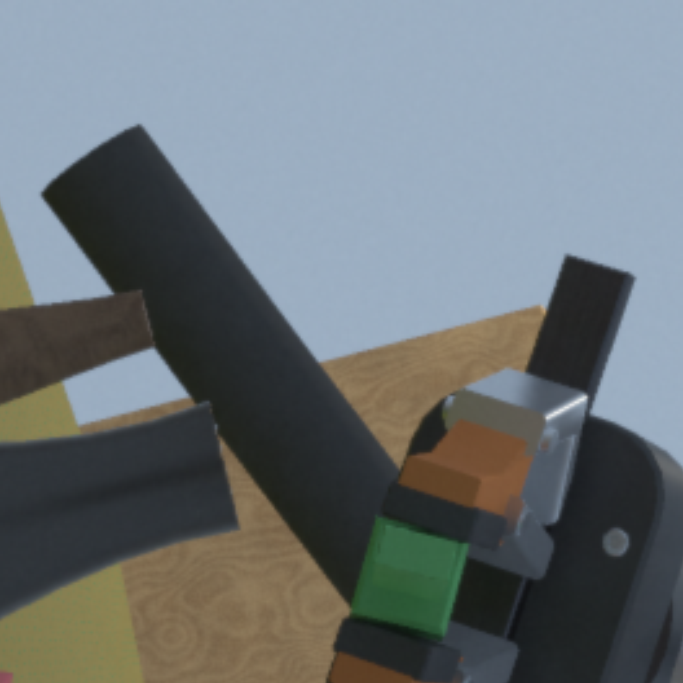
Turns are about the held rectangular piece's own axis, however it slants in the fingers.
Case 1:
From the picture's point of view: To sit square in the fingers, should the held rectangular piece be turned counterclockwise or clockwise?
clockwise
